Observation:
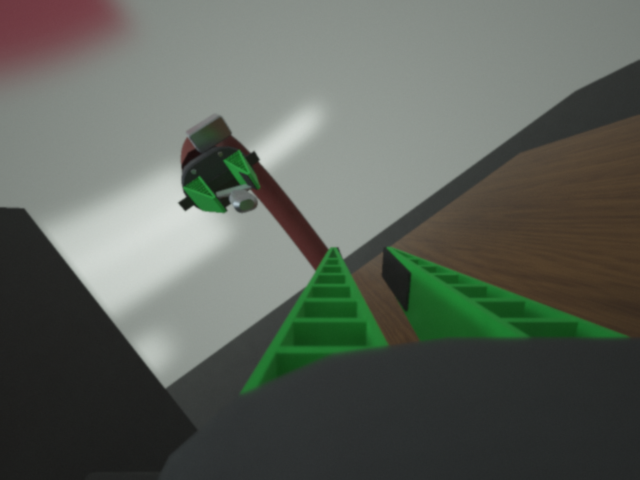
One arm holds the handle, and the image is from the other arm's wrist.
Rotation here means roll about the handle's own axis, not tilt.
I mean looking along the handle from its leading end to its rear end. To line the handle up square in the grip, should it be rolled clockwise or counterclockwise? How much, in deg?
Counterclockwise, 18.3°

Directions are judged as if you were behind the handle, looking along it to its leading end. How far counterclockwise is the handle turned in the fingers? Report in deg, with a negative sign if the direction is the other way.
18.3
